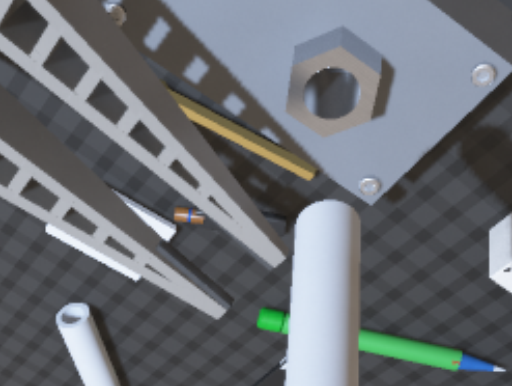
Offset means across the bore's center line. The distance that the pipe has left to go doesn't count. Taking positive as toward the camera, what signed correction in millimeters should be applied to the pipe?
-4.3 mm

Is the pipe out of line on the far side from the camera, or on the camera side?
On the camera side, 4.3 mm.

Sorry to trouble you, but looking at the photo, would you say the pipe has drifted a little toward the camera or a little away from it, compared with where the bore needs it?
toward

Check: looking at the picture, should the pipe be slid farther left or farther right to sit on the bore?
Farther left

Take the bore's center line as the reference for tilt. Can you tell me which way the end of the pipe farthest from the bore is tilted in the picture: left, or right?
Right
